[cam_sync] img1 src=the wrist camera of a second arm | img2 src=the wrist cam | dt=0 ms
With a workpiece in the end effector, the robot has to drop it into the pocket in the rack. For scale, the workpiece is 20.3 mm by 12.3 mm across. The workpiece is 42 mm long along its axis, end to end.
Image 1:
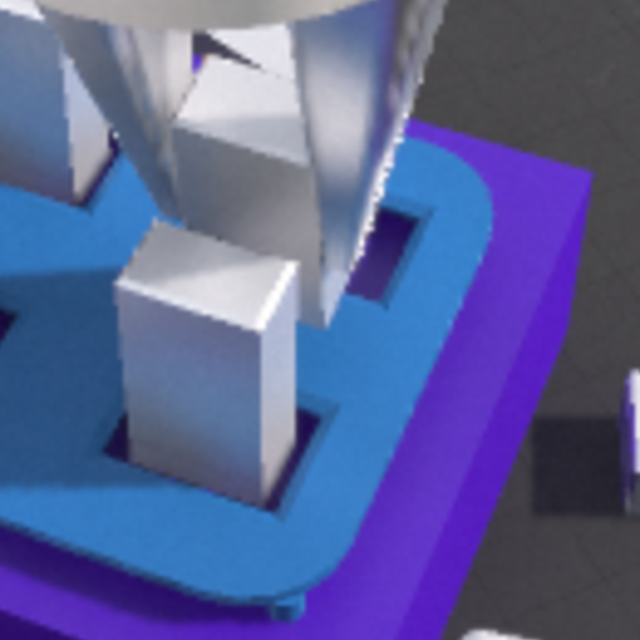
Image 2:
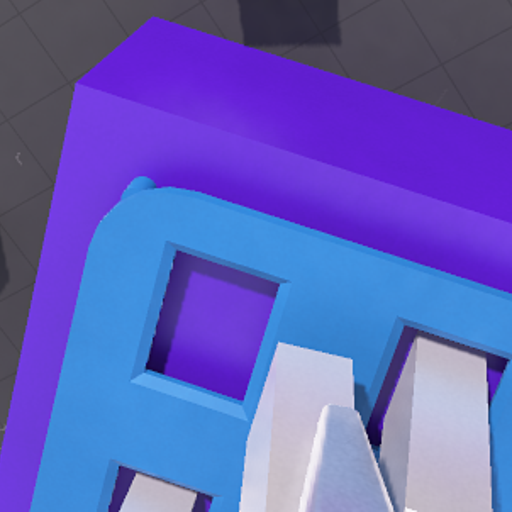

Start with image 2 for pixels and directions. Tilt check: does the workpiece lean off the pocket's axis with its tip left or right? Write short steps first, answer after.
Tip at [298, 396]
20 mm back along its center line: [295, 493]
If it were straight, that would be at [275, 488]
The difference has a component of 19.6 px right
At about 6.98 px/mm, that's 19.6 / 6.98 = 2.8 mm
Its back end leans asin(2.8 / 20) = 8° that way, so its tip points left
Answer: left

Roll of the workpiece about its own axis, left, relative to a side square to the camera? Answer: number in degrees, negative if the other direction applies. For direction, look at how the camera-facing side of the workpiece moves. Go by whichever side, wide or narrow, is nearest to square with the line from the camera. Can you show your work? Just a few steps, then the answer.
Across its tip, its midline runs from [267, 389] to [329, 403]
Square to the camera, that would run from [266, 395] to [331, 397]
So it's rolled about 13° right
Answer: -13

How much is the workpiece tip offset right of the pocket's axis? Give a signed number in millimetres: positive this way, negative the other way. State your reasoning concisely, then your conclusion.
Tip at [298, 396], pocket at [208, 333]
Gap along the axis ≈ 8.3 mm
Pushed straight in, it lands at [306, 365]
Its miss has a component of 103.6 px right
Scale that way ≈ 5.78 px/mm
Offset = 103.6 / 5.78 = 17.9 mm
Answer: 17.9

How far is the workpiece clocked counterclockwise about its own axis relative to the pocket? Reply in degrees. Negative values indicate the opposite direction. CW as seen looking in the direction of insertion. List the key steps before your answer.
Across its tip, its midline runs from [267, 389] to [329, 403]
Matched to the pocket, that would run from [267, 389] to [329, 403]
So it's rolled about 0°
Answer: 0
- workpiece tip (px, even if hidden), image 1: [275, 278]
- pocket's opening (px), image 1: [318, 229]
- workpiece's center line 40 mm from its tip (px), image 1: [260, 114]
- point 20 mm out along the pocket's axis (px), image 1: [320, 139]
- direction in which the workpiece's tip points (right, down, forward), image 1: [0.01, 0.58, 0.81]
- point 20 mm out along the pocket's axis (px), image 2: [174, 411]
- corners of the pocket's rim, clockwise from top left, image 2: [174, 252], [278, 287], [240, 409], [141, 376]
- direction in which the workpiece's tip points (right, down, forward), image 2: [0.00, -0.34, 0.94]
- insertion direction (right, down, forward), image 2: [0.14, -0.31, 0.94]
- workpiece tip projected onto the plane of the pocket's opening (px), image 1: [275, 314]

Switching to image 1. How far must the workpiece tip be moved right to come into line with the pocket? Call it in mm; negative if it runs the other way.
6.4

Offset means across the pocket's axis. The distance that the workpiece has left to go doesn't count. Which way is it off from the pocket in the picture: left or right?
Left
